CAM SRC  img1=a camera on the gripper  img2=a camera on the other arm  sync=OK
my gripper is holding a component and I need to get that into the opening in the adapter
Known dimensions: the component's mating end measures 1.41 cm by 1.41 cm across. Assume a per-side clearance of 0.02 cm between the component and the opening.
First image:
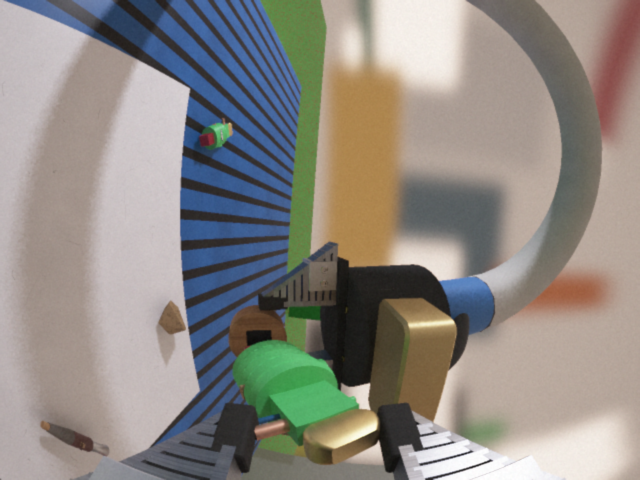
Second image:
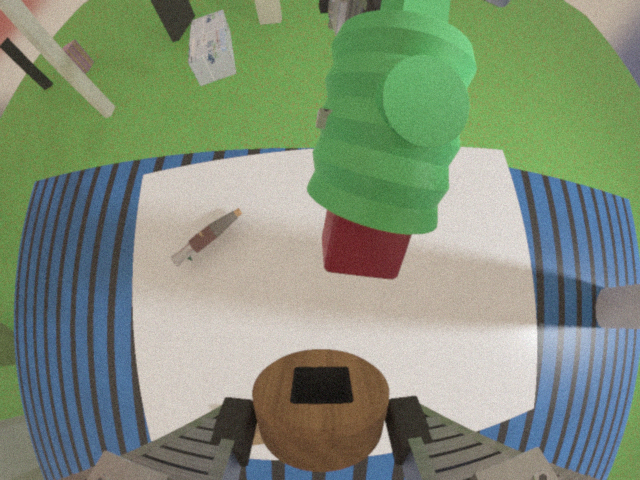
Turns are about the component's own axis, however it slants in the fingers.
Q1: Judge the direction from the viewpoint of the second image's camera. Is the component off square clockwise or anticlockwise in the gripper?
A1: anticlockwise
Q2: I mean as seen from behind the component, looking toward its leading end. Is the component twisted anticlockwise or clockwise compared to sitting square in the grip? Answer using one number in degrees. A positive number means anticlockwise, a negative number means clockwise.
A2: 5
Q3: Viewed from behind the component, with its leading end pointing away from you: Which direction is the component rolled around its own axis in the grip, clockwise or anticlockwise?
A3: anticlockwise
